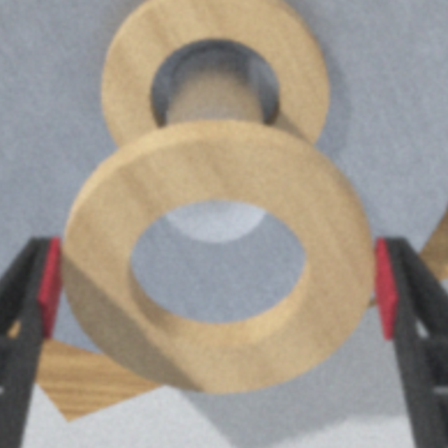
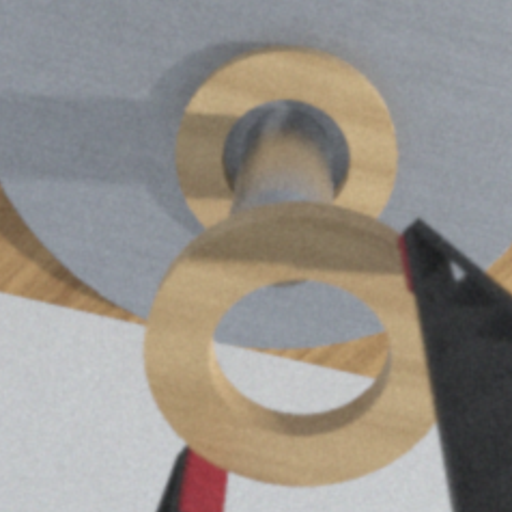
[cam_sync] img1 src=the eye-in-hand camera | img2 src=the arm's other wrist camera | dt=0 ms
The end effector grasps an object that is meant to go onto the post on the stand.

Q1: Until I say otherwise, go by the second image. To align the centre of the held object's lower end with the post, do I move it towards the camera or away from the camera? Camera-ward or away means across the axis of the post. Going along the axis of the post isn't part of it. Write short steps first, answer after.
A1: The second image: leading end at (301, 340), post at (279, 239)
The first image: leading end at (218, 254), post at (214, 198)
Let g be the gap along the axis, d the offset away from the second image's camera, and s the offset to the right in the second image
s ≈ 4.1 mm
In the second image it looks 13.4 mm out along the axis: 0.43 g + 0.9 d - 0.03 s = 13.4
In the first image it looks 7.7 mm out along the axis: 0.53 g - 0.52 d - 0.67 s = 7.7
Solving: g = 23.5 mm, d = 3.8 mm
Answer: Towards

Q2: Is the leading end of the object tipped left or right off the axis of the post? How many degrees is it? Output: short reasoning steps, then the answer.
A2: Leading end at (301, 340)
10 mm back along its center line: (299, 381)
If it were straight, that would be at (299, 381)
The difference has a component of 0.0 px left
At about 7.85 px/mm, that's 0.0 / 7.85 = 0.0 mm
Its tail end leans asin(0.0 / 10) = 0° that way
Answer: 0°
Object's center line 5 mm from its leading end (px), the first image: (218, 276)
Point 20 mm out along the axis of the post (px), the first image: (214, 273)
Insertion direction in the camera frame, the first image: [0.00, -0.59, 0.81]
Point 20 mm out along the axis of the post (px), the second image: (273, 302)
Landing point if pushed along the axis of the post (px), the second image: (303, 263)
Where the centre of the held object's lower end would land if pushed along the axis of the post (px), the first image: (218, 167)
